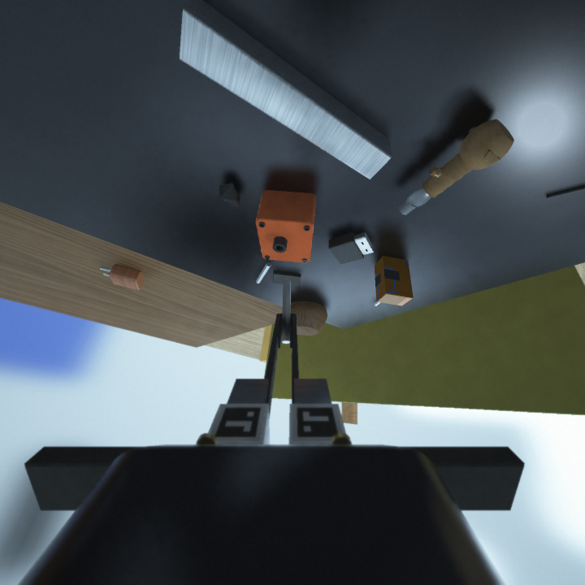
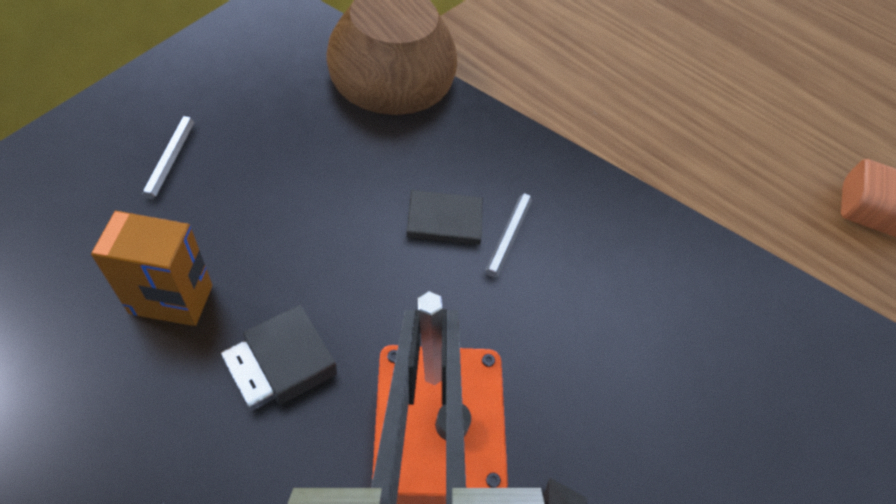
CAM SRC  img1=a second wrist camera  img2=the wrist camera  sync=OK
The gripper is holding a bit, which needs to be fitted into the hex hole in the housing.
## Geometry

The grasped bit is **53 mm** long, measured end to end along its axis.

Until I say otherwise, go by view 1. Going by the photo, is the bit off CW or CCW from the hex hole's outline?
It's off 6° CCW.

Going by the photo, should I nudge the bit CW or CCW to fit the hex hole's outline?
Nudge it 6° CW.

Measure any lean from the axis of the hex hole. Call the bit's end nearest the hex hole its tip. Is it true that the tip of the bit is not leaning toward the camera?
Yes

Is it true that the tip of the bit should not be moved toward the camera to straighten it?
No

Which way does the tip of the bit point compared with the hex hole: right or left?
Left

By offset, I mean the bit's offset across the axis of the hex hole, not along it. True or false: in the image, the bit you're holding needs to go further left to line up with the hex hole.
True

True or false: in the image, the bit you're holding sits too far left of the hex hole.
False

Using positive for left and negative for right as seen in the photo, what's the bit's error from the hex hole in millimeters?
-11 mm

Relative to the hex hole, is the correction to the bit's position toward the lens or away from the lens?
Toward the lens
